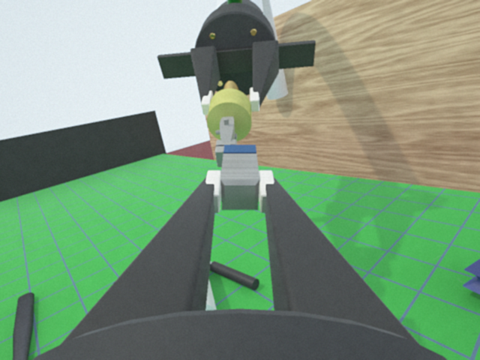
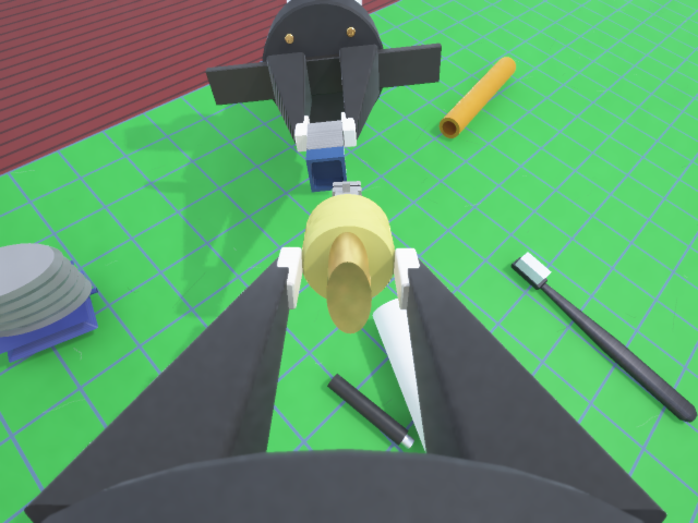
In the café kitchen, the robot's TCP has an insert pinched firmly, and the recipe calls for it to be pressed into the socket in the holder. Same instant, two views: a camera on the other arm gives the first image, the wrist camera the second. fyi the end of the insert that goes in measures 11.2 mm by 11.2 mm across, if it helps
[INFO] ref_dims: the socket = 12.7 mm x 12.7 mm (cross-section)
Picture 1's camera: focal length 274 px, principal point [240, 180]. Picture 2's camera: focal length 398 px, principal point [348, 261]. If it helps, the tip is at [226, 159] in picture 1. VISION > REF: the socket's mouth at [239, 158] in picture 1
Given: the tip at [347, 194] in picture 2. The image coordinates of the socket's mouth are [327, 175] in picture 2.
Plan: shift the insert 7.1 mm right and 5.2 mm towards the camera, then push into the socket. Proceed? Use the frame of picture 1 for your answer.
No. Tilt the insert's tail end 13 deg away from the camera, pivoting on its tip. Roll it 3 deg counterclockwise, as seen from its tail end. Then make that move, and slide it straight in.

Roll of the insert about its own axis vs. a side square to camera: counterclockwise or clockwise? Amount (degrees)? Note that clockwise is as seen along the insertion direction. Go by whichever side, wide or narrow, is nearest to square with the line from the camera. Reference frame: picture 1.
Clockwise, 9 deg

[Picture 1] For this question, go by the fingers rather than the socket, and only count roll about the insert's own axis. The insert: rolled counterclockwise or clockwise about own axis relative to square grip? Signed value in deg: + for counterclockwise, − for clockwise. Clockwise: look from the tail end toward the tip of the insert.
3
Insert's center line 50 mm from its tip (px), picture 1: [230, 110]
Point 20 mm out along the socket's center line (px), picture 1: [239, 141]
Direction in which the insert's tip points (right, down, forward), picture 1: [-0.02, 0.71, -0.71]
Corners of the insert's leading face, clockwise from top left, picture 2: [333, 182], [360, 181], [360, 205], [334, 206]
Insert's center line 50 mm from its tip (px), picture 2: [348, 260]
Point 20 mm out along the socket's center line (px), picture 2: [327, 204]
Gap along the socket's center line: 7.8 mm
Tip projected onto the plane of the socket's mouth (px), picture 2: [346, 183]
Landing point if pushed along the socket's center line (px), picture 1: [225, 166]

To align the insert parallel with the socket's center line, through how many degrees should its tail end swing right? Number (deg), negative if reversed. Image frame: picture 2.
2
